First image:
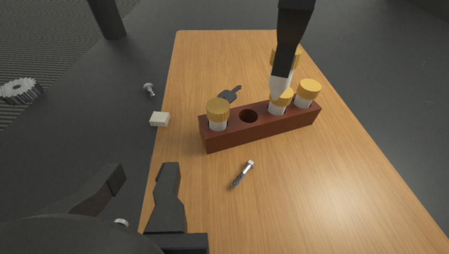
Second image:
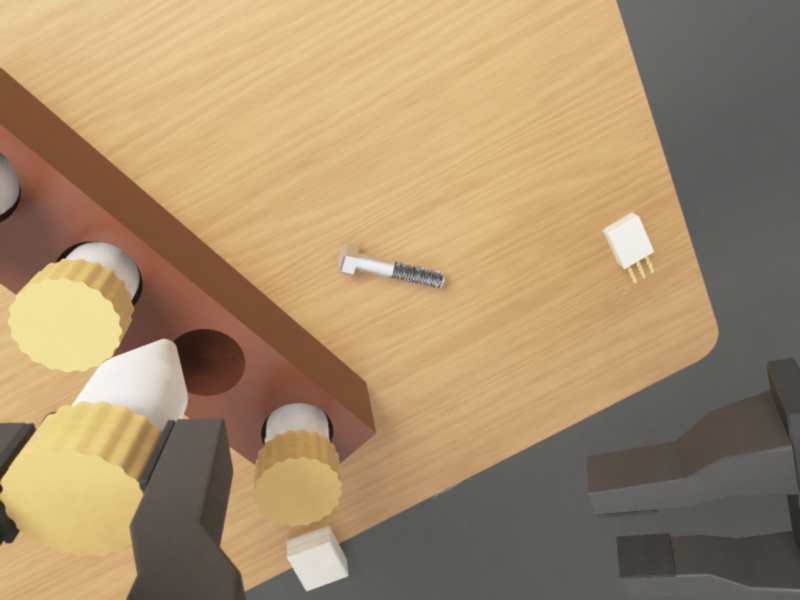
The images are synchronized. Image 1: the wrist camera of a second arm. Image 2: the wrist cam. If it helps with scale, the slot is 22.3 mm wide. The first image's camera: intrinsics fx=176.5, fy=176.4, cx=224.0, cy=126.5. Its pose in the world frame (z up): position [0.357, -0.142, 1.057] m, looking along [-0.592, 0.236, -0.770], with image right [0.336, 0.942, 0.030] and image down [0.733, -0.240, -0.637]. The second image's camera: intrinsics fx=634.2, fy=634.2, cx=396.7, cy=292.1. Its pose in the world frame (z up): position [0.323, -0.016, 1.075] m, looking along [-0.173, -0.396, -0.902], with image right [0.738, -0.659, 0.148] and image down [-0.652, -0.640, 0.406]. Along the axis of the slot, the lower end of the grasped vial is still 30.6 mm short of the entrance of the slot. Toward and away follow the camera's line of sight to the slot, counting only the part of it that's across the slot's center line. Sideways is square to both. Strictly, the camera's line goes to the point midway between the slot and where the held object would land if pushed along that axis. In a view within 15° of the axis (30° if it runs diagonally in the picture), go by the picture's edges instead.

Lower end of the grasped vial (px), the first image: (274, 99)
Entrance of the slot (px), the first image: (248, 115)
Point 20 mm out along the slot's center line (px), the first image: (250, 102)
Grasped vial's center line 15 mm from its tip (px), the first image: (278, 85)
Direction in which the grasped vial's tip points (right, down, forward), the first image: [-0.03, 0.74, 0.67]
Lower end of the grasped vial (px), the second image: (166, 348)
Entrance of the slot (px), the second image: (205, 363)
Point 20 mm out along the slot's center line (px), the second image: (196, 402)
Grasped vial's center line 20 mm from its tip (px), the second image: (135, 401)
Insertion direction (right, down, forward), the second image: [-0.15, -0.41, 0.90]
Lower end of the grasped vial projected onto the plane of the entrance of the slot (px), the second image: (186, 293)
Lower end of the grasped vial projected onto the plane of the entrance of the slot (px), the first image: (267, 120)
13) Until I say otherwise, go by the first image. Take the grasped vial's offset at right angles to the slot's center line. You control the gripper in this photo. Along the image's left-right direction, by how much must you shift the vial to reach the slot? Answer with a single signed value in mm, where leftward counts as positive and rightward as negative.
+22.3 mm
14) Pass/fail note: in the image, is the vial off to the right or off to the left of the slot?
Off to the right
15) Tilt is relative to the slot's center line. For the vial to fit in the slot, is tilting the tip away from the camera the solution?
Yes
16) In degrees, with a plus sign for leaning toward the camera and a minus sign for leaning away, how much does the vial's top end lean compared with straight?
-8°
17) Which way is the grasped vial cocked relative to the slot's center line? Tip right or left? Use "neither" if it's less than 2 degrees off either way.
Right
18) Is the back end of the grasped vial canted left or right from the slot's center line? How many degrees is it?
3 degrees left
